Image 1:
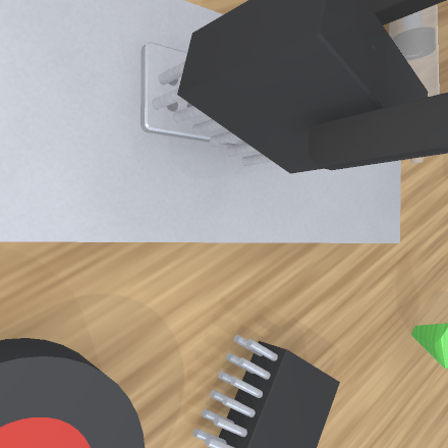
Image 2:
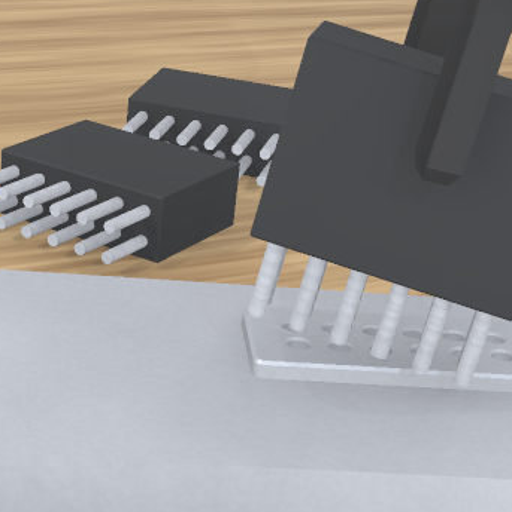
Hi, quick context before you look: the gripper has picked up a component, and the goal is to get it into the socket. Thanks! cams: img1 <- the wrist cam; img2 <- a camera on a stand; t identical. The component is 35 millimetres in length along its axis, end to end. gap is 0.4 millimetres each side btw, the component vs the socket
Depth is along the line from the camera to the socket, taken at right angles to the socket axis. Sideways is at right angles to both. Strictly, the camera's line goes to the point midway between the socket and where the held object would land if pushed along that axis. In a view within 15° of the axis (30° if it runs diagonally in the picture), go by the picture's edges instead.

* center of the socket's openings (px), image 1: (224, 101)
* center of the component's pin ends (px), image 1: (207, 124)
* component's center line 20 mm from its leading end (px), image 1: (292, 96)
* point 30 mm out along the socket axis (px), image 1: (345, 45)
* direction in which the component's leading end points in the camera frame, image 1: [-0.65, 0.00, 0.76]
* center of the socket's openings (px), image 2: (398, 340)
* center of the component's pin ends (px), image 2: (360, 341)
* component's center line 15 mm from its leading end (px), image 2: (397, 226)
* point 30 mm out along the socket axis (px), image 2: (433, 108)
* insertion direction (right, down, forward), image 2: [-0.11, 0.93, 0.35]
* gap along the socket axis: 2.4 mm
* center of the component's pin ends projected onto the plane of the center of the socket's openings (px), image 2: (357, 359)
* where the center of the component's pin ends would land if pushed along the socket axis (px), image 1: (200, 127)
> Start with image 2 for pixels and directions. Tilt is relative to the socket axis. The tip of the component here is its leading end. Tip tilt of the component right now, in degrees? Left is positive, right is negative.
+9.1°
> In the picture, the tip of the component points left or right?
left
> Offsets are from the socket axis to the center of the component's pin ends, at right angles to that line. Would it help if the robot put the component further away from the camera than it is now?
Yes
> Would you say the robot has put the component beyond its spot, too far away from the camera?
No
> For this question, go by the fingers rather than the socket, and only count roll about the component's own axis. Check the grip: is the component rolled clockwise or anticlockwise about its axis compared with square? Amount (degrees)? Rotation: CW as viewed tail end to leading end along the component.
16.6 degrees clockwise
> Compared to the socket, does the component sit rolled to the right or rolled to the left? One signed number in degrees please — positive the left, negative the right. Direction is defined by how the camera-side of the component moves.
16.6
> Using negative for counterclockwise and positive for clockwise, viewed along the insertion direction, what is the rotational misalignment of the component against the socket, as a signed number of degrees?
+16.6°
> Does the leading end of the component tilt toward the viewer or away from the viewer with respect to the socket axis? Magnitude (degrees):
2.9 degrees toward
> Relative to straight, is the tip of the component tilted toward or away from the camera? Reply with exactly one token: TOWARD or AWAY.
TOWARD
